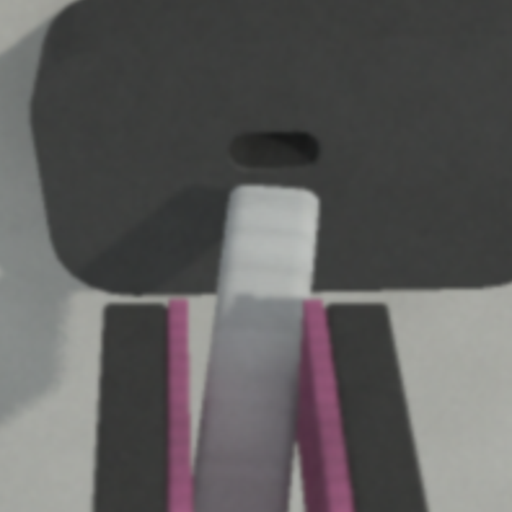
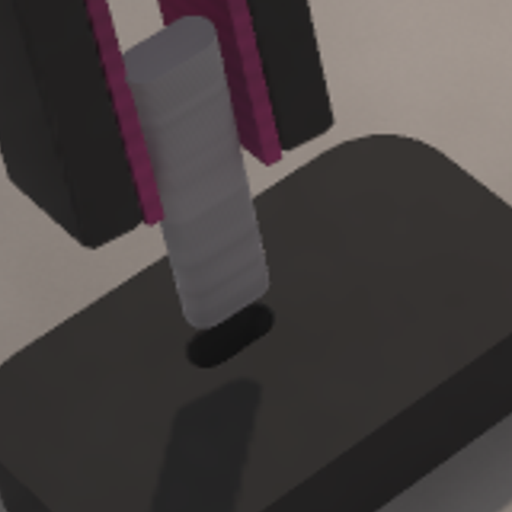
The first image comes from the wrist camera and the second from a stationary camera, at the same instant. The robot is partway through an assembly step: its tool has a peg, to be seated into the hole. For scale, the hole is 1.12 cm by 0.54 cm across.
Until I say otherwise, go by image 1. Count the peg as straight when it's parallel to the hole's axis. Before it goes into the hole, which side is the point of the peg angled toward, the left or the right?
It's angled toward the right.
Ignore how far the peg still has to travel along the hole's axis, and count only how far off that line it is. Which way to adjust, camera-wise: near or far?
Near.
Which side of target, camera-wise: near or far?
Far.
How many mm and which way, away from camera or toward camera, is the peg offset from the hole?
2 mm away from the camera.
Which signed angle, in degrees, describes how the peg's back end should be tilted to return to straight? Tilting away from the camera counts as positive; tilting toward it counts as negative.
-10°
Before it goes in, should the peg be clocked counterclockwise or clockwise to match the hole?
counterclockwise
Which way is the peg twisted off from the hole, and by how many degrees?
Clockwise, 4°
